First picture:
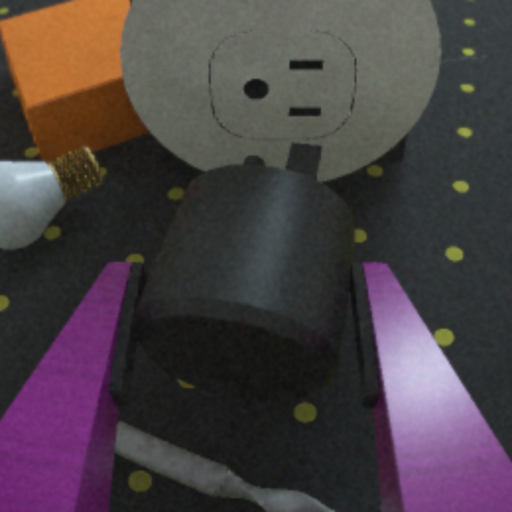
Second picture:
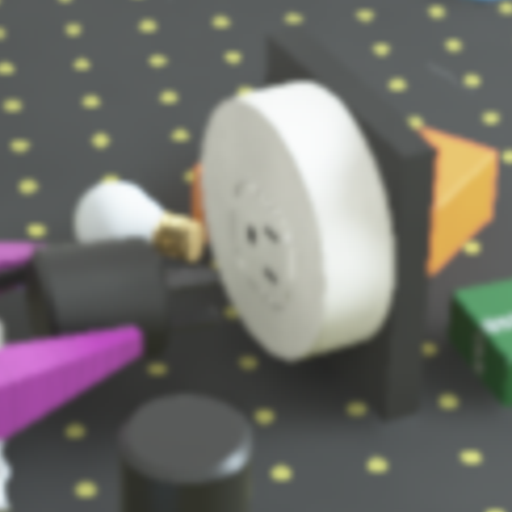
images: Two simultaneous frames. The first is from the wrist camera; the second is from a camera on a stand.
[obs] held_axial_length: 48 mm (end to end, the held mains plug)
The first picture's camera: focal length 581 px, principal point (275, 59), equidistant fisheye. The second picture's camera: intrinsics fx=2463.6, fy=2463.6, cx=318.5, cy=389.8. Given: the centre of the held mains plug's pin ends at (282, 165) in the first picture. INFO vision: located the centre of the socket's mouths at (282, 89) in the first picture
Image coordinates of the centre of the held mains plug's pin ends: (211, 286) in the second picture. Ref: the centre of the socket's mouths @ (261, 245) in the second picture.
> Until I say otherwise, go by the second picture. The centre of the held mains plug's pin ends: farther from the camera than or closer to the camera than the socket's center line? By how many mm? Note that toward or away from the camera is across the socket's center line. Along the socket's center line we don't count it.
6 mm farther
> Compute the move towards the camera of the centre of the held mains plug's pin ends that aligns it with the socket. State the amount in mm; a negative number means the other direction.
6
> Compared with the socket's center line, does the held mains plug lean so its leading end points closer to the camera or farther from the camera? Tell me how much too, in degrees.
9° closer
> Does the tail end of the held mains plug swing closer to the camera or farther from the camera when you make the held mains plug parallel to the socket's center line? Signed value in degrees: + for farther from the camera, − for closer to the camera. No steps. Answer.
-9
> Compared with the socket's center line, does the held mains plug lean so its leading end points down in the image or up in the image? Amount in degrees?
6° down
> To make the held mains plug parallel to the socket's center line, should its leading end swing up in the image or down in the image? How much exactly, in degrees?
6° up
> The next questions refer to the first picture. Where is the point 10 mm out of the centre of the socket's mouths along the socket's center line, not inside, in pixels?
(283, 116)
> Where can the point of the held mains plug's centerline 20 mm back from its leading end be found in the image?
(264, 235)
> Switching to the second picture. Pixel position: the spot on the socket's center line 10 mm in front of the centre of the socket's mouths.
(228, 253)
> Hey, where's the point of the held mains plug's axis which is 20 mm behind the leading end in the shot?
(139, 296)
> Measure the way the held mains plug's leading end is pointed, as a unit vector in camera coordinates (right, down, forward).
[0.95, -0.15, 0.28]
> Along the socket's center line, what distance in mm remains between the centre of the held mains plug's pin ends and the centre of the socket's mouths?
15 mm
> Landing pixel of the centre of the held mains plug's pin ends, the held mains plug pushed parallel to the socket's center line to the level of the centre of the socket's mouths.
(260, 274)
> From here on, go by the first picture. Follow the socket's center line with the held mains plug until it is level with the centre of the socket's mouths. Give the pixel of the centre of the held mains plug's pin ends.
(280, 122)
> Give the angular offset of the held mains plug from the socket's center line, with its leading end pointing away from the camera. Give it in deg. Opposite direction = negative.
0
